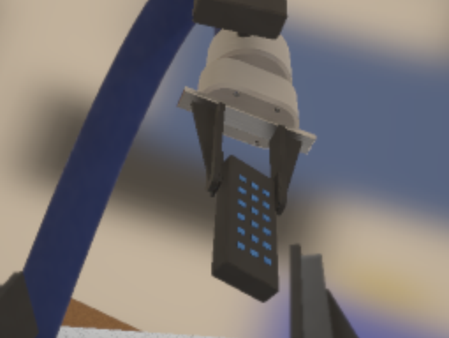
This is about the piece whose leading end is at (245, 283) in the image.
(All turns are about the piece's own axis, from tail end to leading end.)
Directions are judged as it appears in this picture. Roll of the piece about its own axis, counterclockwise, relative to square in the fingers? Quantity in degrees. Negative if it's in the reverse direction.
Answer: -14
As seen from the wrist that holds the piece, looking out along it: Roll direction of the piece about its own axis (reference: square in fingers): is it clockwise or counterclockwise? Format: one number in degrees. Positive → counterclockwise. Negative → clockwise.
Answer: 14
